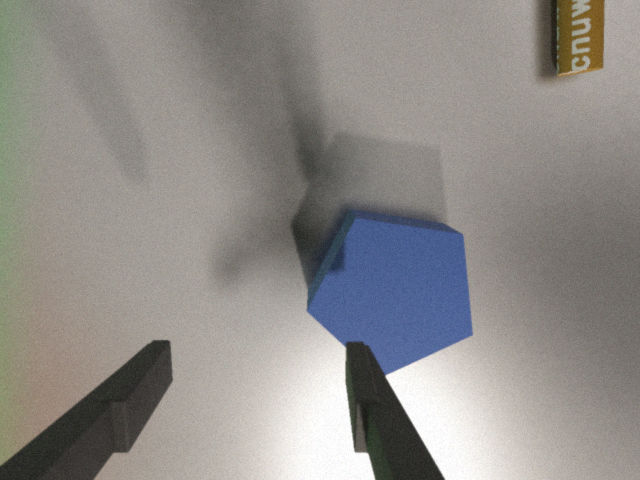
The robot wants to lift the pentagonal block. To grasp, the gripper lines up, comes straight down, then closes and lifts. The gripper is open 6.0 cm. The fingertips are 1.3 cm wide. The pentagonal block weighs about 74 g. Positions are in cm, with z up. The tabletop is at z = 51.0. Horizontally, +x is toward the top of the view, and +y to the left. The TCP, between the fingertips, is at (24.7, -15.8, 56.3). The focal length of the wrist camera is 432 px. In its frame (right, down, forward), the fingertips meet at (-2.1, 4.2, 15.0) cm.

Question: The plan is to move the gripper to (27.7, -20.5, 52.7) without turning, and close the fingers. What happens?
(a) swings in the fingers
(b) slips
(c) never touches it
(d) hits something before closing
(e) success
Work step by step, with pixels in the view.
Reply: Open fingertips: (309, 254) and (453, 255)
Their height above the table: 1.7 cm
Way in: a finger hits the pentagonal block at (464, 242).
Answer: d
